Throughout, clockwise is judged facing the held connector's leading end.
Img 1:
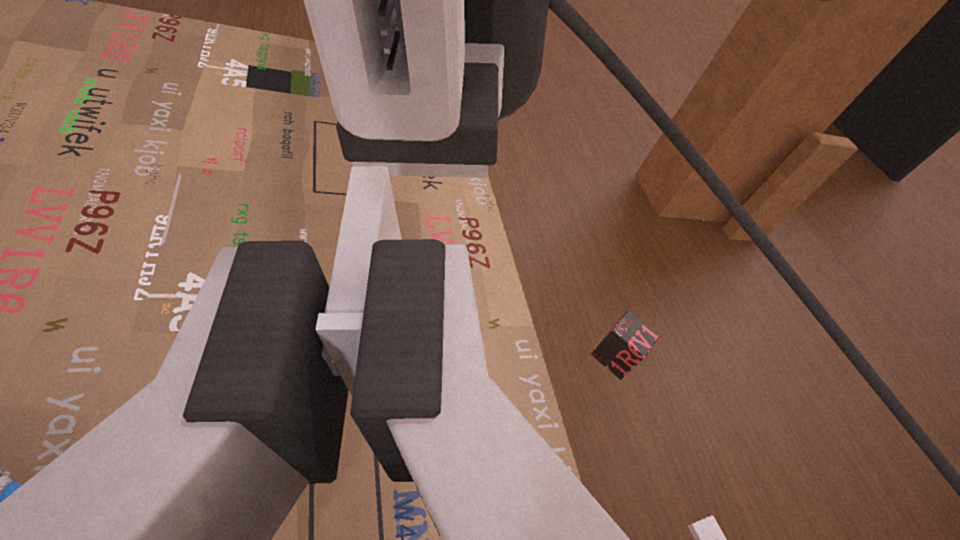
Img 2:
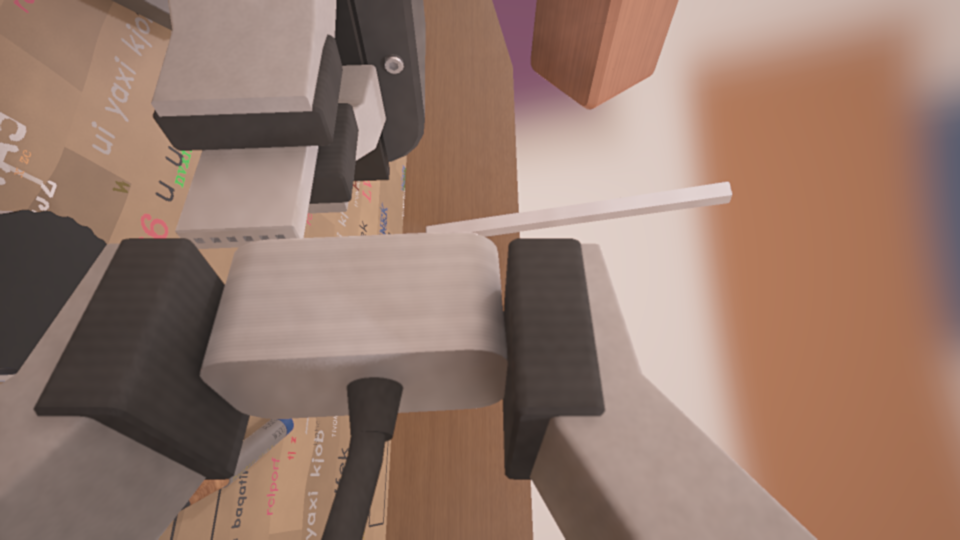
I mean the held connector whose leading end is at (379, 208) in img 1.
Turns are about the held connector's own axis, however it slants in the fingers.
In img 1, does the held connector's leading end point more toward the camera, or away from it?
Away

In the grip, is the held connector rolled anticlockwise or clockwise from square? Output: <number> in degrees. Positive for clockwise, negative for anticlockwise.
0
